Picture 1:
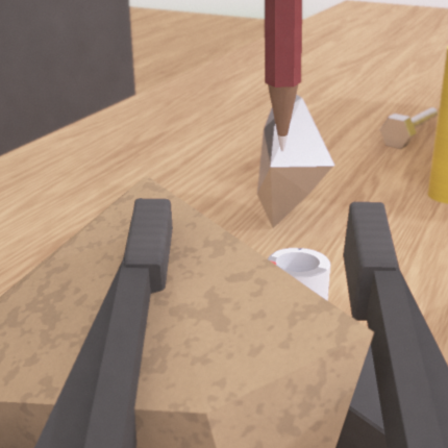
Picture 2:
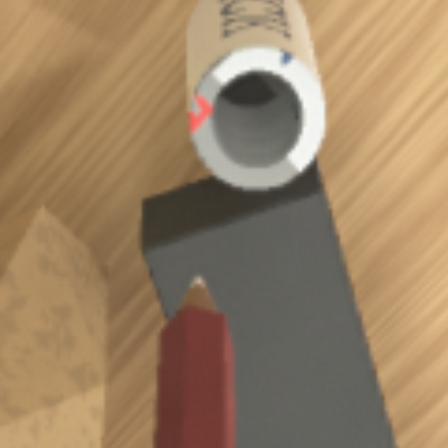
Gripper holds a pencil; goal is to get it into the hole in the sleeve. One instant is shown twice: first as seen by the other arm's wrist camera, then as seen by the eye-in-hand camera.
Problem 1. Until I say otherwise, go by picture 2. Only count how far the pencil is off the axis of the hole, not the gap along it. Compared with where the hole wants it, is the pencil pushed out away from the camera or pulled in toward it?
Pushed out
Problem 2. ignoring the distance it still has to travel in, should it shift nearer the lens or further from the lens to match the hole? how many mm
nearer the lens, 6.4 mm
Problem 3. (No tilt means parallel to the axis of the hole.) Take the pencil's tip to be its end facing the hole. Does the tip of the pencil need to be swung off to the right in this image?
No.
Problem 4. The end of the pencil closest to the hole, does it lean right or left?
It leans right.
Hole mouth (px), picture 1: (298, 261)
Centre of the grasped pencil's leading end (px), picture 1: (282, 151)
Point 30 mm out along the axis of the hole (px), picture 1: (302, 161)
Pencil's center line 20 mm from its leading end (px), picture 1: (283, 70)
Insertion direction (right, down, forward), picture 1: [-0.02, 0.87, 0.49]
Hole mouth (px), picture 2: (257, 119)
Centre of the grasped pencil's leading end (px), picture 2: (198, 280)
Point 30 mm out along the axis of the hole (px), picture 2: (267, 201)
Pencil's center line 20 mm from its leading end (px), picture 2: (196, 351)
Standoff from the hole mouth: 36.0 mm
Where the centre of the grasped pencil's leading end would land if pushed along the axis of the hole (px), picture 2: (193, 176)
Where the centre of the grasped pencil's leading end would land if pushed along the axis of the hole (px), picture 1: (278, 277)
